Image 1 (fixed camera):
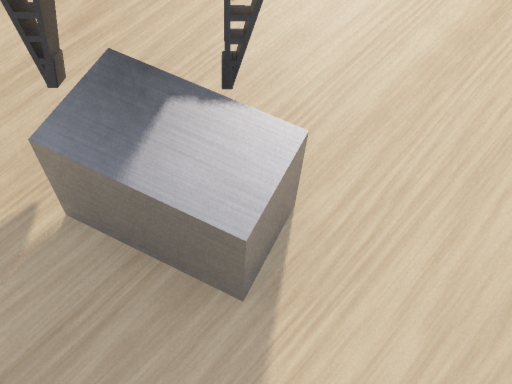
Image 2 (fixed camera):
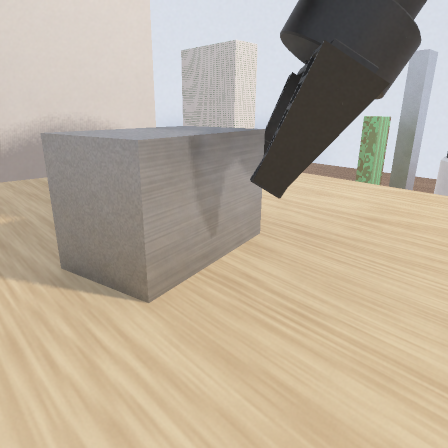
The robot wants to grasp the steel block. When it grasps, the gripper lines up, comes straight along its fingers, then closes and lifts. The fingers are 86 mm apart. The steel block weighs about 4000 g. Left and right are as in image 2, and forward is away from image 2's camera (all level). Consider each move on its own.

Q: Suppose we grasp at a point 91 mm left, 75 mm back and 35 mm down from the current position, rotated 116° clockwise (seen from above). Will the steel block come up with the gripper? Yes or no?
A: No

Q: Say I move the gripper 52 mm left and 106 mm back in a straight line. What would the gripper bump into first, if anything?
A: The steel block

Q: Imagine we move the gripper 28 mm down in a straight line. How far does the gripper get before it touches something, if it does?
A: All the way

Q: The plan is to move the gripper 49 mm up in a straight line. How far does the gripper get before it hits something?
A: All the way

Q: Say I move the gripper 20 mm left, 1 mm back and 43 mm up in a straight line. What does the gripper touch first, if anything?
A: Nothing
